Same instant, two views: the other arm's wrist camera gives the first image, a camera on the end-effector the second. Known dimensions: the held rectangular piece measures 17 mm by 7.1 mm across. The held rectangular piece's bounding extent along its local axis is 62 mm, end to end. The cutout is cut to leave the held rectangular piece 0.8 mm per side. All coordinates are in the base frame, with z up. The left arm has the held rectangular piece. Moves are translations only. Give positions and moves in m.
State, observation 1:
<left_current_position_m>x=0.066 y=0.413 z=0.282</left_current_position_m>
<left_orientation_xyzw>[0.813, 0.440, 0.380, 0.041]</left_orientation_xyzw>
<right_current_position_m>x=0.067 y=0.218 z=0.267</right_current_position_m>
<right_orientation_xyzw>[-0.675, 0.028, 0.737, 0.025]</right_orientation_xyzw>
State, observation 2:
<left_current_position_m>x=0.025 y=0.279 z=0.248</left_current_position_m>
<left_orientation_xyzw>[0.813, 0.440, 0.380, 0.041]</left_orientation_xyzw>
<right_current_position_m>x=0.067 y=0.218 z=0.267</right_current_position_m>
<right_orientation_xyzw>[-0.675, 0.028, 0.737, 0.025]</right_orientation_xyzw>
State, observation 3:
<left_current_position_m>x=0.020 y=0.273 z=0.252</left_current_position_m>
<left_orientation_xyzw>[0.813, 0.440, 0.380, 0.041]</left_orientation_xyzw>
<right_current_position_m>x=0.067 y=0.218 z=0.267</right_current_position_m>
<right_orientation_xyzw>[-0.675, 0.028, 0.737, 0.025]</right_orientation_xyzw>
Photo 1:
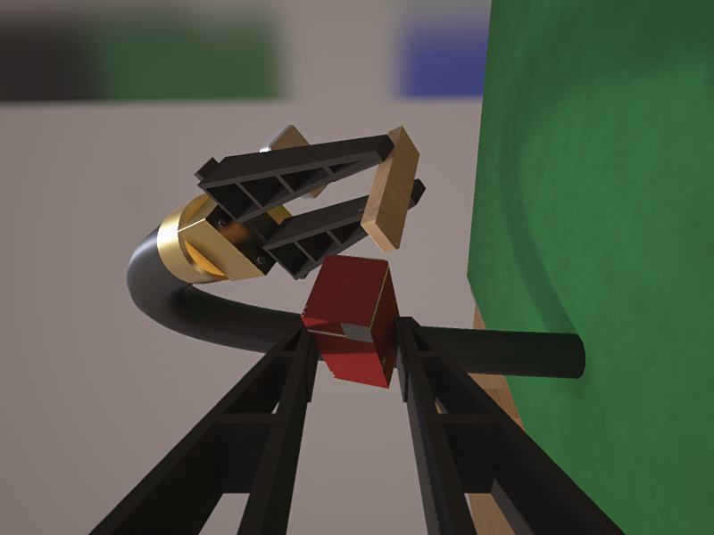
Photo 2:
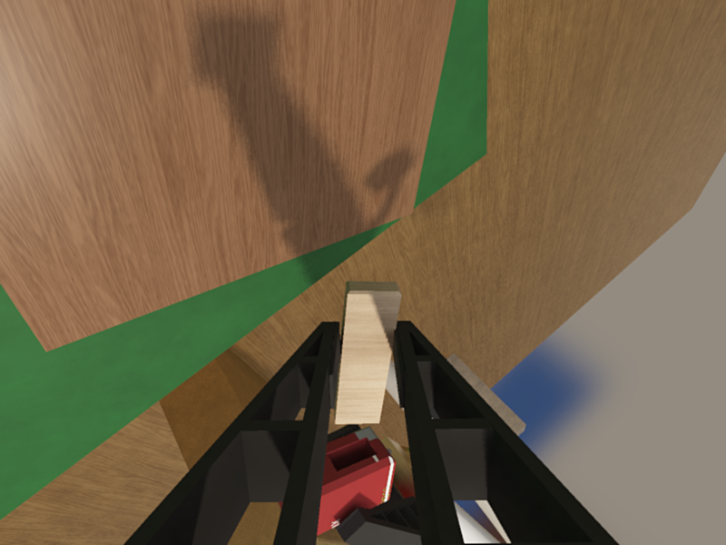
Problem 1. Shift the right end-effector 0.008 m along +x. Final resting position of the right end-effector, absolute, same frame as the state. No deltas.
x=0.075 y=0.218 z=0.267
